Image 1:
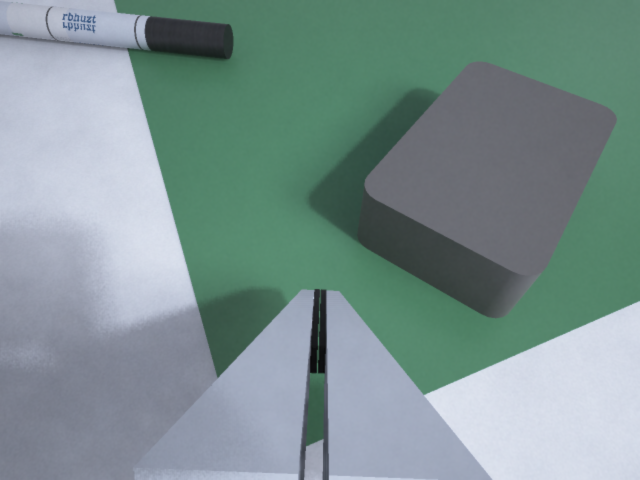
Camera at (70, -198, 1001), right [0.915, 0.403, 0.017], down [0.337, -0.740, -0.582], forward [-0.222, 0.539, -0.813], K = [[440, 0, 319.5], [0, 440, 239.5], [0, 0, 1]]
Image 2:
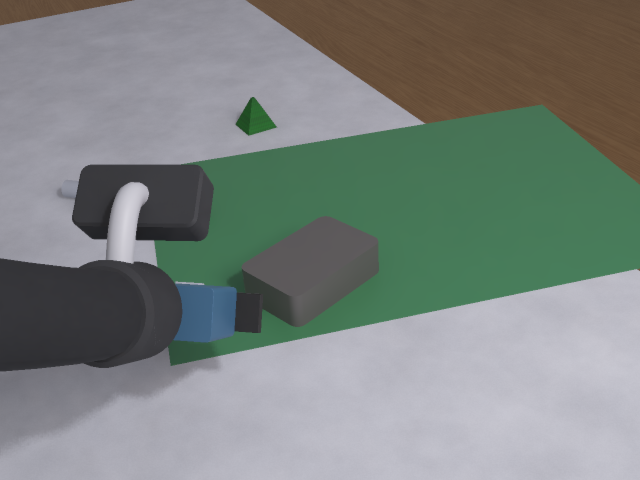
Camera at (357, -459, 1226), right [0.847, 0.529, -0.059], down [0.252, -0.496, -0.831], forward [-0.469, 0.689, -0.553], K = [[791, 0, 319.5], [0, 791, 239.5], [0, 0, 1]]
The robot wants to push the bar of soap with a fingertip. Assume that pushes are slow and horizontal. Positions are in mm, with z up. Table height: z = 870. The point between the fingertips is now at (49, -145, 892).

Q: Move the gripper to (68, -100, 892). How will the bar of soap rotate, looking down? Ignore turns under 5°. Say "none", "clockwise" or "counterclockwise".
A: none

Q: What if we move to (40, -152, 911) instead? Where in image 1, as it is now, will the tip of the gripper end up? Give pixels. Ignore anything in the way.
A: (275, 273)
